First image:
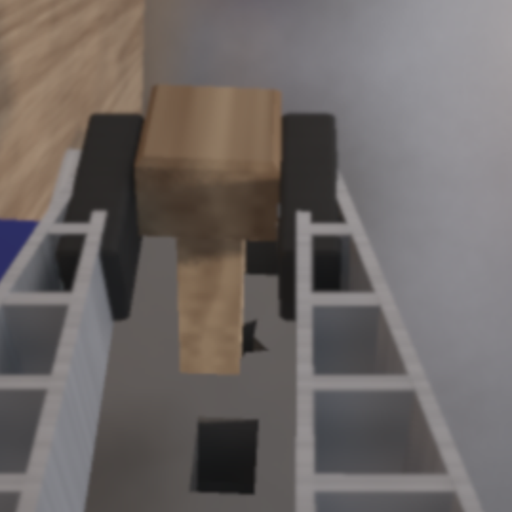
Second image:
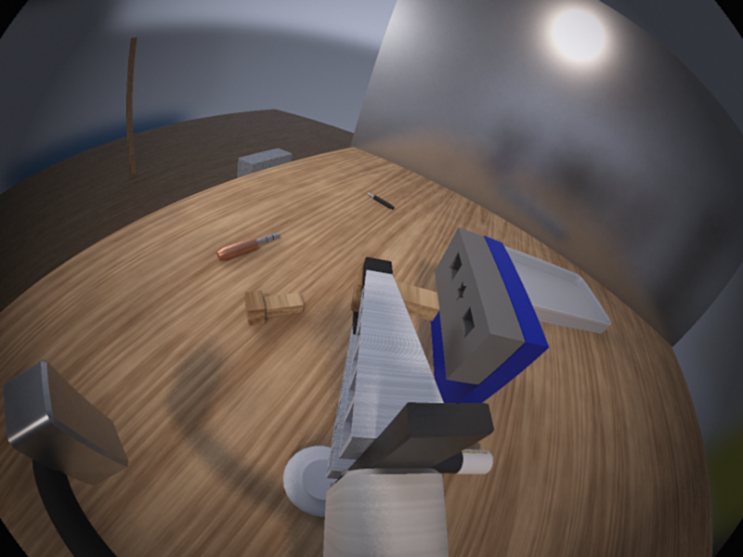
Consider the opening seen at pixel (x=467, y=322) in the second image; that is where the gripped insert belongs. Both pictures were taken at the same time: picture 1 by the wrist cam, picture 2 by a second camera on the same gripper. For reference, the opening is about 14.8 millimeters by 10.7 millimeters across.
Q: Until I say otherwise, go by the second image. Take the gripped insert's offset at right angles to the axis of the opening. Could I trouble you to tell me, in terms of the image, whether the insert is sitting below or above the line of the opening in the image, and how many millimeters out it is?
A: Above, 4 mm
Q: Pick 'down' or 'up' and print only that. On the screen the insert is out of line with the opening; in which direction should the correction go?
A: down
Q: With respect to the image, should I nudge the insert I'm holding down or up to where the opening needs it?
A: down
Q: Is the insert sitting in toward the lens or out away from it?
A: out
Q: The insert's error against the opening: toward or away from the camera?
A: Away
